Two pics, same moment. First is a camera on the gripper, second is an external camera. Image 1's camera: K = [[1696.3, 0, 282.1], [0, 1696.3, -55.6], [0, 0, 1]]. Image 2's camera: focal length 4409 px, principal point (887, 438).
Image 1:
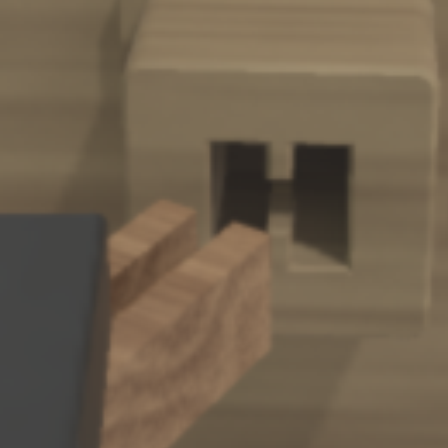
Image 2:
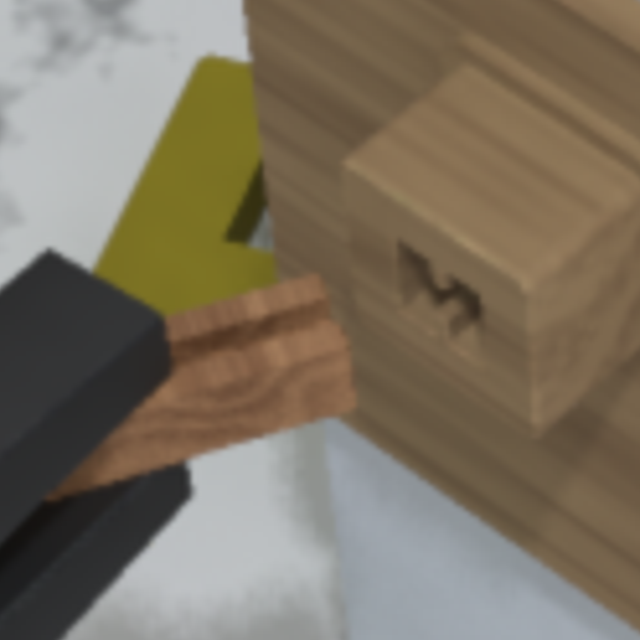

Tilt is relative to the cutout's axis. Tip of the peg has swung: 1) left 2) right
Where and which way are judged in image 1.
2
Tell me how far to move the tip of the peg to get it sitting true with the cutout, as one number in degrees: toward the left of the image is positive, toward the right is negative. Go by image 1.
28.3°
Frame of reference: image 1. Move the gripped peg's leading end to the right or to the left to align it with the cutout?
Right
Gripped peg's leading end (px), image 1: (219, 270)
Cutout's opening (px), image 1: (278, 207)
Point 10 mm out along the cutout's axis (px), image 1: (271, 289)
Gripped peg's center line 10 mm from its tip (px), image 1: (124, 350)
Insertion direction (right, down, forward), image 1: [0.05, -0.36, 0.93]
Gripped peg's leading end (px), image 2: (339, 340)
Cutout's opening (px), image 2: (438, 303)
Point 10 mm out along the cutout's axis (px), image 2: (352, 376)
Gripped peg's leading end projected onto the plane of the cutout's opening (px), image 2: (407, 282)
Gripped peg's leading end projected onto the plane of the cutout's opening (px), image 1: (228, 205)
